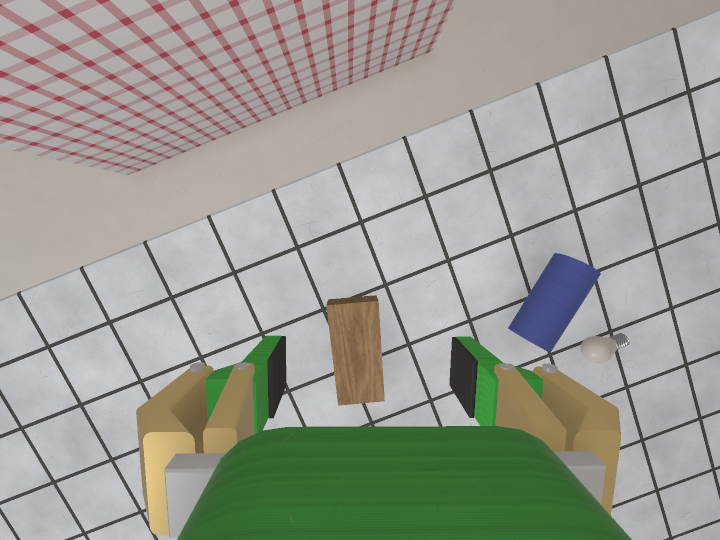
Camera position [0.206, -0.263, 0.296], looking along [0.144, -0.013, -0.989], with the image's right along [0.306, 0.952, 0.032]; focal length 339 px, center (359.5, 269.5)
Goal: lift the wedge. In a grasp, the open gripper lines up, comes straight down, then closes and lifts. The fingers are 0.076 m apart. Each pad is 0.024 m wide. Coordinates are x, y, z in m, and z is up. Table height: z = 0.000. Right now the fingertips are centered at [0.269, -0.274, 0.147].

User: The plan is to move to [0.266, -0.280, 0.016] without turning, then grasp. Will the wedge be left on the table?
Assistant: No

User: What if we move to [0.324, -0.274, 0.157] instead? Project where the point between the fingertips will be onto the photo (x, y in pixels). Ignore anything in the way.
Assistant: [406, 478]

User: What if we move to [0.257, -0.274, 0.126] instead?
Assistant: [359, 322]

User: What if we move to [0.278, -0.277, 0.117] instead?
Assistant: [365, 354]

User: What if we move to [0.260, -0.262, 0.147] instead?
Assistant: [386, 335]

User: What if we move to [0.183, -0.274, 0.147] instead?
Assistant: [308, 178]

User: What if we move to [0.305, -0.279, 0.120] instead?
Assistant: [376, 402]

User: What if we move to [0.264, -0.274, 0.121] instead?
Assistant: [363, 332]

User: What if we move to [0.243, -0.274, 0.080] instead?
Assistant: [350, 282]
